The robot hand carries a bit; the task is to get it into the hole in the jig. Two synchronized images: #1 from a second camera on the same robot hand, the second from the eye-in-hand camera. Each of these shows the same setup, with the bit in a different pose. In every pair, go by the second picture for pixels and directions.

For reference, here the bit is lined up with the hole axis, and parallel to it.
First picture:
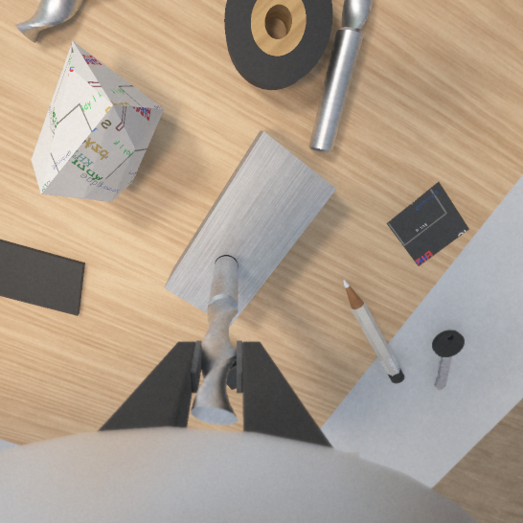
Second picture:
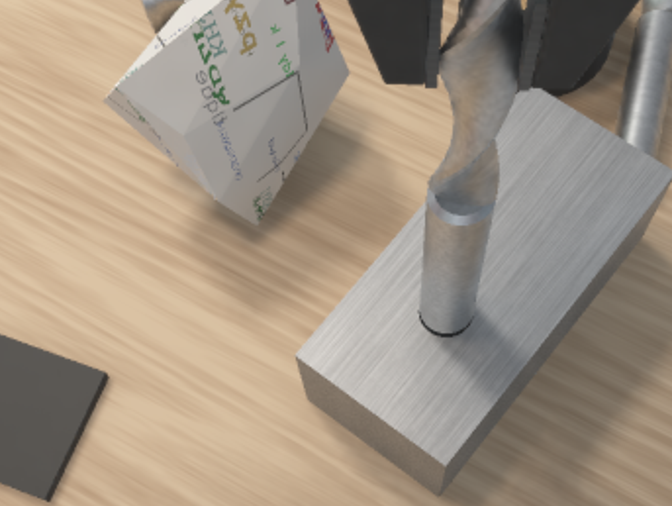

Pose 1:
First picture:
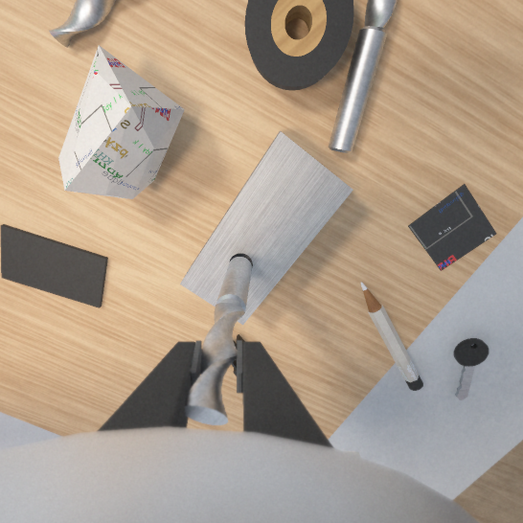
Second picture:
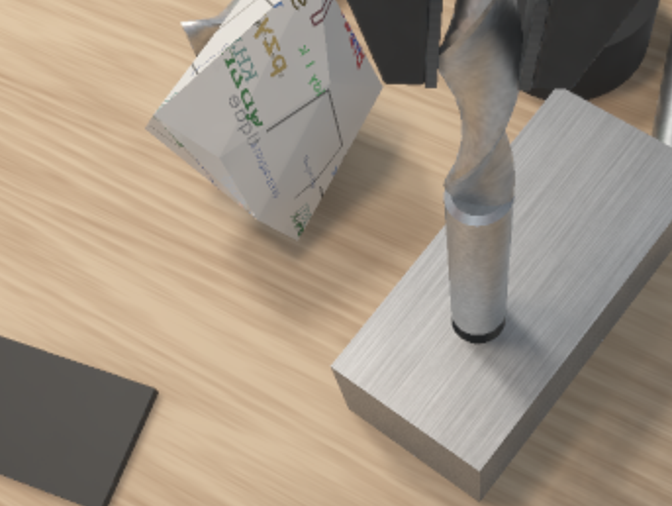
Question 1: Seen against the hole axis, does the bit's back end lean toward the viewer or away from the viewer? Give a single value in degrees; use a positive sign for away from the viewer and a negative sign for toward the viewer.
0.0
